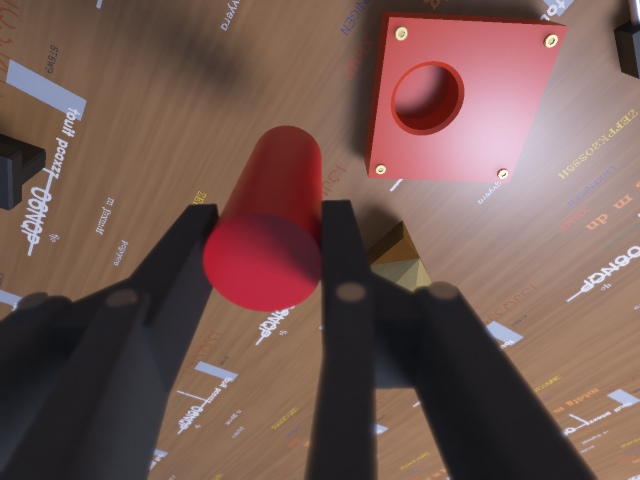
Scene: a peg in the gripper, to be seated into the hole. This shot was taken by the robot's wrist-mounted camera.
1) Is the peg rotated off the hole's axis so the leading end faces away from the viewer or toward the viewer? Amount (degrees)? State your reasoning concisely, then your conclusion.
If it were straight, the peg would be seen about 25° from end-on
It's seen about 19° from end-on
Its back end leans 25 - 19 = 6° toward the viewer, so its leading end points away from the viewer
So: Away, 6°

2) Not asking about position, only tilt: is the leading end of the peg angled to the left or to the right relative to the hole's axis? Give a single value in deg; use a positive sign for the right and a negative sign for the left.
-1

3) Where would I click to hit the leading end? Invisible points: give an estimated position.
(287, 160)

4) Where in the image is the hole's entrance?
(427, 100)

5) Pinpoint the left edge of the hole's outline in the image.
(395, 110)

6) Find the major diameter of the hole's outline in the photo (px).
70 px

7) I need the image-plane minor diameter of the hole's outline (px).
59 px

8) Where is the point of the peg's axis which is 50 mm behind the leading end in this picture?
(275, 214)

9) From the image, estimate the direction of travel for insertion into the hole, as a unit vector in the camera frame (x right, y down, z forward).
[-0.01, -0.60, 0.80]

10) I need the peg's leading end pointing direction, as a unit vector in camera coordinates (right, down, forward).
[0.00, -0.50, 0.86]

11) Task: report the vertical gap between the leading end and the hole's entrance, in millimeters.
29.6 mm

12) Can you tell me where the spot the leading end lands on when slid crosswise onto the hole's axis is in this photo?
(445, 123)

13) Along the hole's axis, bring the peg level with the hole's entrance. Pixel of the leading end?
(291, 133)
